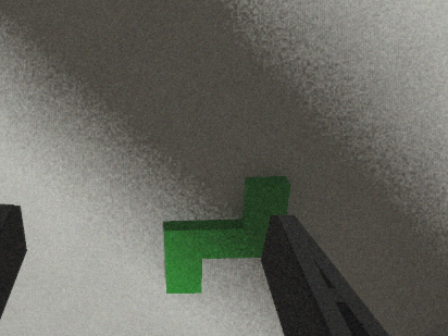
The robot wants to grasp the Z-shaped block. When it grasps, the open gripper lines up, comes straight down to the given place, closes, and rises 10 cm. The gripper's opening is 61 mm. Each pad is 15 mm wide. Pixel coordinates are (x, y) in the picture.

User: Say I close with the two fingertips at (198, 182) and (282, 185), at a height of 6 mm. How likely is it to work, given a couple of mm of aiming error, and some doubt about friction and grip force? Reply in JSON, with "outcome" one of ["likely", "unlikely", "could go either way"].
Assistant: {"outcome": "unlikely"}
